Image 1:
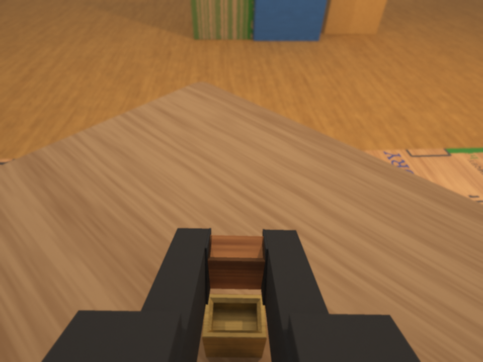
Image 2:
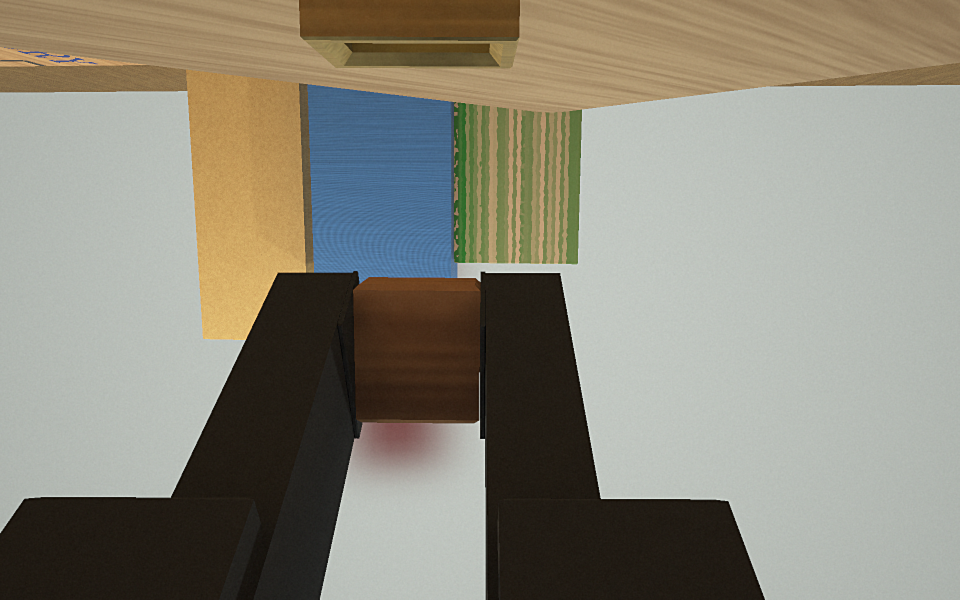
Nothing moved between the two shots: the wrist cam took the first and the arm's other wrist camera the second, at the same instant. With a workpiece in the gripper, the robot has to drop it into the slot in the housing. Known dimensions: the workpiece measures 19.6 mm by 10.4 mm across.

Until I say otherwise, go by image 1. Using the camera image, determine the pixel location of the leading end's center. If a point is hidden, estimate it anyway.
[235, 277]
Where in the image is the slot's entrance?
[234, 314]
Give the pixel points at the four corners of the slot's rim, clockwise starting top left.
[213, 301], [257, 301], [258, 329], [211, 328]
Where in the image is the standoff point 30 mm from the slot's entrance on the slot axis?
[235, 285]
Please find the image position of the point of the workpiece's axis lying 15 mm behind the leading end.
[236, 257]
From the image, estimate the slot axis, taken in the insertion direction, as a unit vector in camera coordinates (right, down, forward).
[-0.03, 0.72, 0.69]
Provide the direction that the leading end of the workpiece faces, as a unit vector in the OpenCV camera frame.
[-0.03, 0.72, 0.69]
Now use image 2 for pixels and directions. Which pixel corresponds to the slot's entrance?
[417, 55]
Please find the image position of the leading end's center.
[419, 280]
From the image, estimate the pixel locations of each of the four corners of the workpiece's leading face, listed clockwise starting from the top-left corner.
[359, 284], [368, 277], [475, 278], [475, 285]
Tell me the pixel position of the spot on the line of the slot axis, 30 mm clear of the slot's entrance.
[419, 253]
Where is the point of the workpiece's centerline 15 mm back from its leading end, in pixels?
[420, 371]
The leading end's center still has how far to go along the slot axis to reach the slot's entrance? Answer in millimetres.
34.6 mm
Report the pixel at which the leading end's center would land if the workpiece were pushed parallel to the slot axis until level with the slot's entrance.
[417, 57]
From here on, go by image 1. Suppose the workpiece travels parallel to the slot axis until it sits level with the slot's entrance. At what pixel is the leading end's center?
[235, 312]
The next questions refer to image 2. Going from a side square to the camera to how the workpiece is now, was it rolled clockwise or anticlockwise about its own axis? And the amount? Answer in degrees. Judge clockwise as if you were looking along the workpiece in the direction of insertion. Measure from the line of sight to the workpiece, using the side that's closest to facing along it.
5° anticlockwise
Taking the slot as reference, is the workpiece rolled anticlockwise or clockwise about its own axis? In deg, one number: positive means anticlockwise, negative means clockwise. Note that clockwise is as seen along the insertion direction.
0
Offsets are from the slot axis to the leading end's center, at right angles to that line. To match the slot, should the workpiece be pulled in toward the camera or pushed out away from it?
Pulled in
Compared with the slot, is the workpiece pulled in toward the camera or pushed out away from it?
Pushed out
